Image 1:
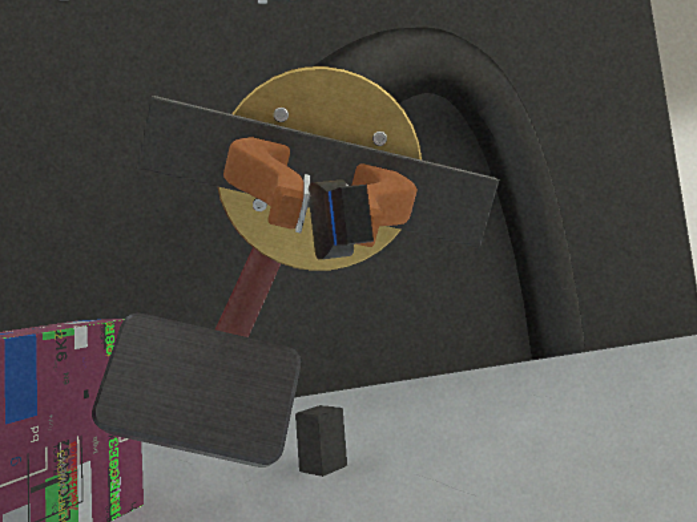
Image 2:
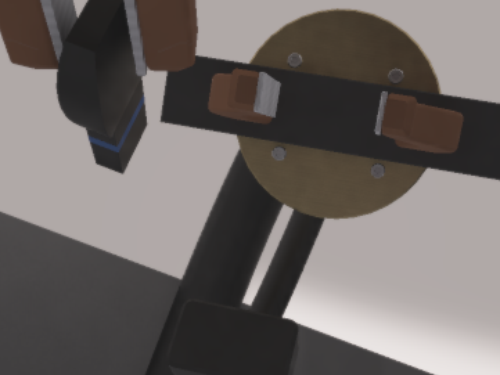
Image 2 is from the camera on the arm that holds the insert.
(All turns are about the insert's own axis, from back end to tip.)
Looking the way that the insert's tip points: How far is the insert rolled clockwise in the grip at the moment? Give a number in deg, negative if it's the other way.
20

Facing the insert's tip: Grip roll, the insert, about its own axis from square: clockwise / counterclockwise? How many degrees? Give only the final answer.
counterclockwise, 20°

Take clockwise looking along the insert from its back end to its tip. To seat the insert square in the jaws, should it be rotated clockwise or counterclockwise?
counterclockwise

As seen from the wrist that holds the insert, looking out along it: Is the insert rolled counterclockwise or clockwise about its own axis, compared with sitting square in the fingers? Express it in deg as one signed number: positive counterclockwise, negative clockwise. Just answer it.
-20
